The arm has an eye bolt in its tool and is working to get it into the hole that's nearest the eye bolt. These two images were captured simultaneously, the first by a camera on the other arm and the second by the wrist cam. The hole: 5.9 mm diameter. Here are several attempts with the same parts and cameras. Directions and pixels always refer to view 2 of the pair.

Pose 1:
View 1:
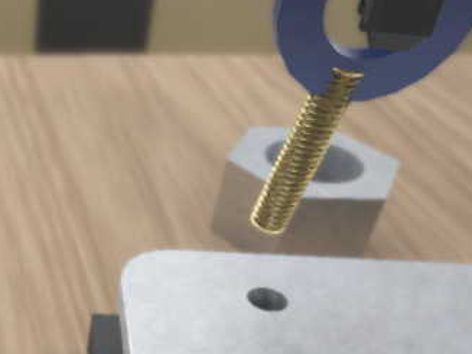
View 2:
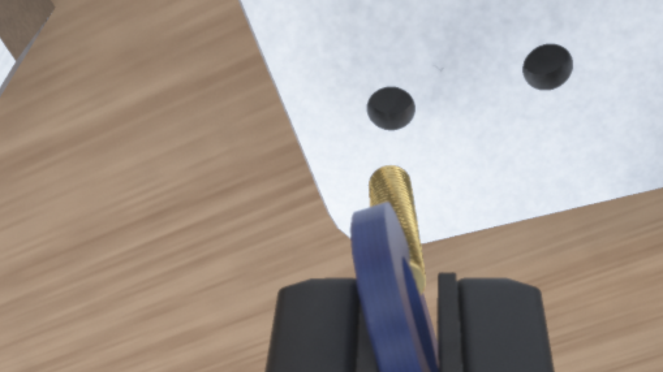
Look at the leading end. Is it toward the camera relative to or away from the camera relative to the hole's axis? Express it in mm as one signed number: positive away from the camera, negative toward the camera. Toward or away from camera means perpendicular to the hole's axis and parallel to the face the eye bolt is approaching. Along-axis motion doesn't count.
3
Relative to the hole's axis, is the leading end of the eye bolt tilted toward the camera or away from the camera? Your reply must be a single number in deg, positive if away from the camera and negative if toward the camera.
8
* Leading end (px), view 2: [389, 184]
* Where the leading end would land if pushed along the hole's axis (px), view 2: [390, 131]
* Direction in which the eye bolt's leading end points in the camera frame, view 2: [-0.05, -0.54, 0.84]

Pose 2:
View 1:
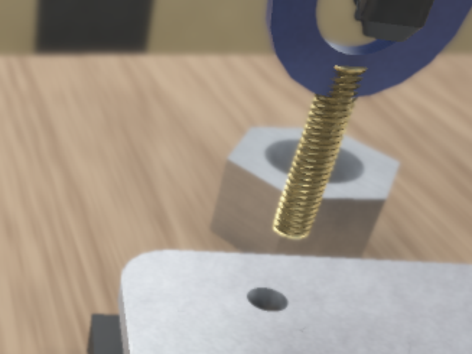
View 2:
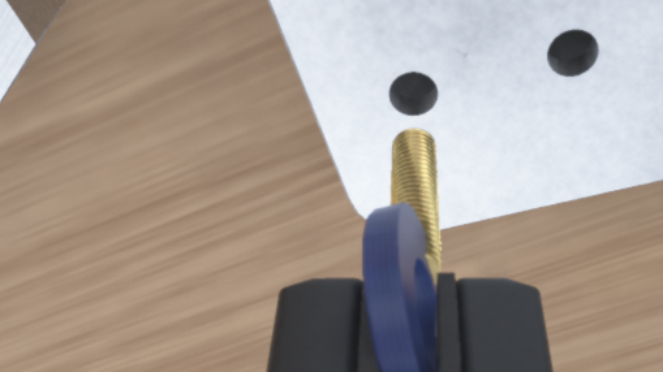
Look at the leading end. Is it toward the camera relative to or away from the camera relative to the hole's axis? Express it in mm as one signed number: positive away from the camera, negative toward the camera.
0
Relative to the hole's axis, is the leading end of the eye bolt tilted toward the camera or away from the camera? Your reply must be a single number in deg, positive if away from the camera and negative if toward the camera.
0
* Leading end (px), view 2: [413, 146]
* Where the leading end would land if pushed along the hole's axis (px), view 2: [413, 94]
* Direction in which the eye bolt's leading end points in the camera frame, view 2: [0.01, -0.68, 0.74]
